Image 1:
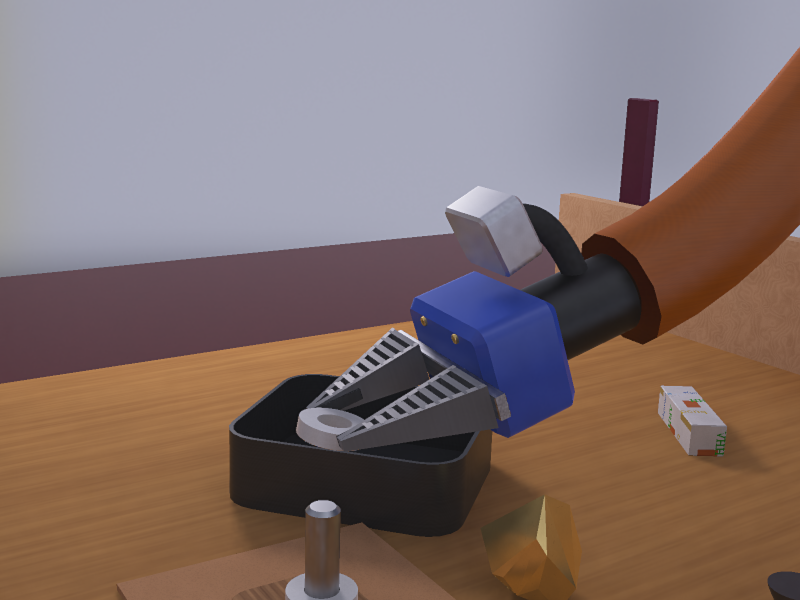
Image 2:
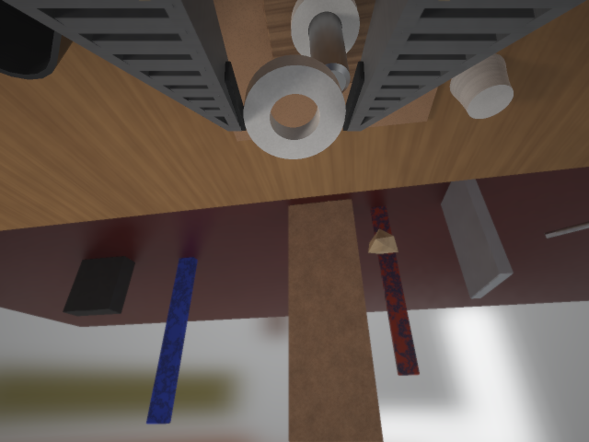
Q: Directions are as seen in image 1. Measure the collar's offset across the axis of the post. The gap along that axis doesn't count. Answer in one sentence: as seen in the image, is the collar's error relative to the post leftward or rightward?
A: Its error is rightward.
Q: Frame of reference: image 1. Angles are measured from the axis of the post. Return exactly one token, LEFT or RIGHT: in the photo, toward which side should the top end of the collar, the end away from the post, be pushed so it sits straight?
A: LEFT
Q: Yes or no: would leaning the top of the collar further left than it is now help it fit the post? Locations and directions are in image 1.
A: yes
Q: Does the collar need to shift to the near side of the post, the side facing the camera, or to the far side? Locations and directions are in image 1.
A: near
